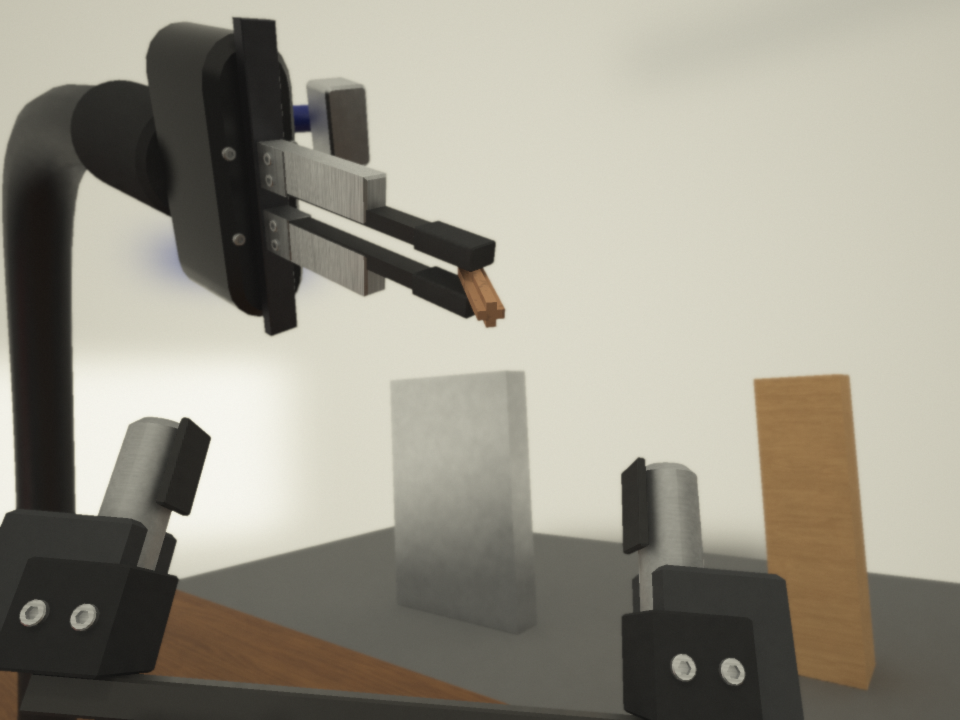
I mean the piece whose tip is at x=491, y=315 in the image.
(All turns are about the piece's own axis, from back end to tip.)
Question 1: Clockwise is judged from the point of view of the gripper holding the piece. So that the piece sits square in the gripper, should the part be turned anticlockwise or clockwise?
anticlockwise
